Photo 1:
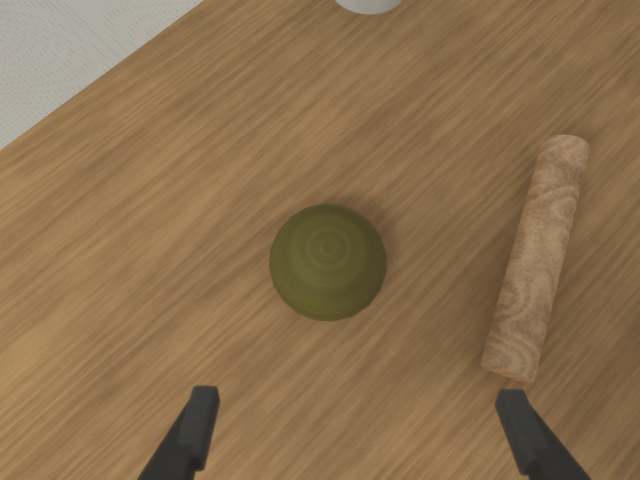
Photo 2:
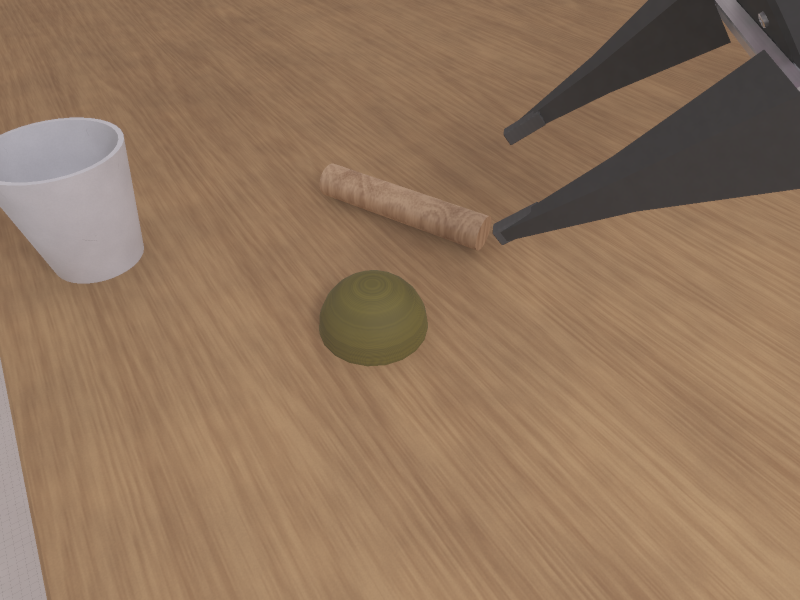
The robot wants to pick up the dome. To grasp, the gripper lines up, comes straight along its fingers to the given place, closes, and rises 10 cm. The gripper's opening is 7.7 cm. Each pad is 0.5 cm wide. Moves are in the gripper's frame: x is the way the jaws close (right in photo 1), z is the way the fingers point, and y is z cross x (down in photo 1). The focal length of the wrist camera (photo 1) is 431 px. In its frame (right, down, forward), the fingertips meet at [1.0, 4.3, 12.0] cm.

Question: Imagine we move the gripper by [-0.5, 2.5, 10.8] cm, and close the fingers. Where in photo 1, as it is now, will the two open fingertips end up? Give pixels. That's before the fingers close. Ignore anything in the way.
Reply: [258, 245] and [406, 247]

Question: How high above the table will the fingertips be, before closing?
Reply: 0.9 cm

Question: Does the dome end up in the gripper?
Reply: Yes

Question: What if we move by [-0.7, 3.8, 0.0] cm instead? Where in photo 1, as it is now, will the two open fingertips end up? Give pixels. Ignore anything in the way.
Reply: [211, 465] and [446, 468]

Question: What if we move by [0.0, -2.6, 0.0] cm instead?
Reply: [205, 325] and [521, 329]
